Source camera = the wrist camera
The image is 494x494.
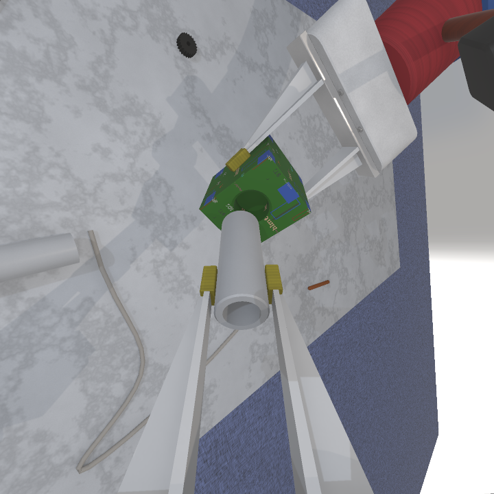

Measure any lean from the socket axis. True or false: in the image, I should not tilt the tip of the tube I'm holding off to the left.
True

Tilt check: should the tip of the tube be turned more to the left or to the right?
right

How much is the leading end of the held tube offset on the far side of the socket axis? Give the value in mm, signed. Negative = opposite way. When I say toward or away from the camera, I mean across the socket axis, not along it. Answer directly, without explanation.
7.3

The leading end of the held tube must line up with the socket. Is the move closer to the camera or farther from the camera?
closer
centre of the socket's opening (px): (251, 208)
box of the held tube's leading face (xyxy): [221, 210, 258, 241]
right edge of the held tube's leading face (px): (258, 228)
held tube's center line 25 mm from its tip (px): (240, 247)
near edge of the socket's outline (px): (253, 192)
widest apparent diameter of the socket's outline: 36 px
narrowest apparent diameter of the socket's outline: 32 px
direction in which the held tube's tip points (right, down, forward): [-0.04, -0.60, 0.80]
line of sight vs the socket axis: 29°
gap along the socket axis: 15.5 mm
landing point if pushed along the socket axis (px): (241, 216)
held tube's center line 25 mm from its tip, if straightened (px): (237, 247)
